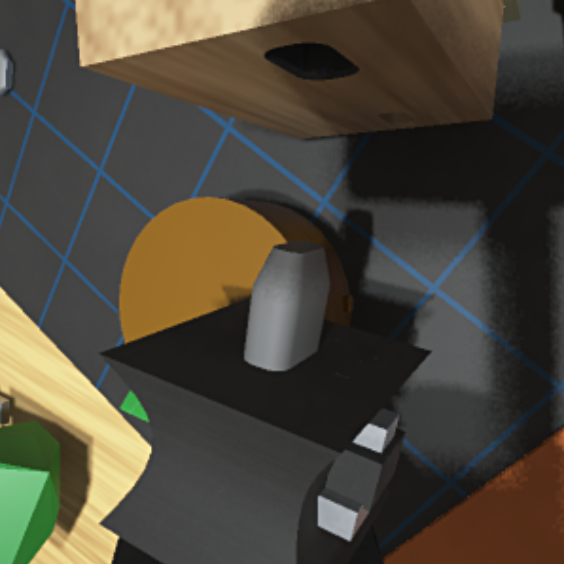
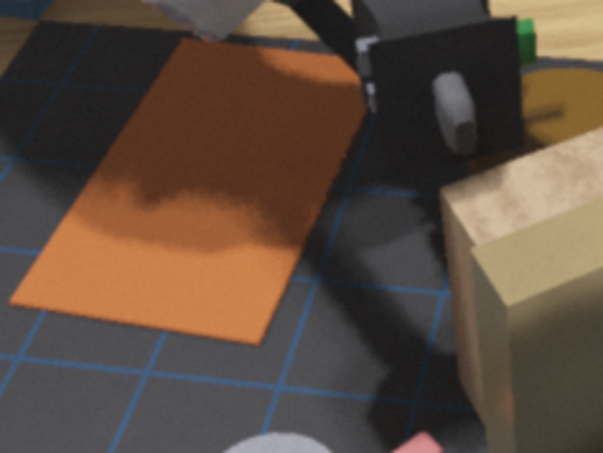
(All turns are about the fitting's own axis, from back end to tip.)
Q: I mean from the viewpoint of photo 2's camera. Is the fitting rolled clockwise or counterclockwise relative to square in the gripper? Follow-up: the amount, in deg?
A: 32° clockwise
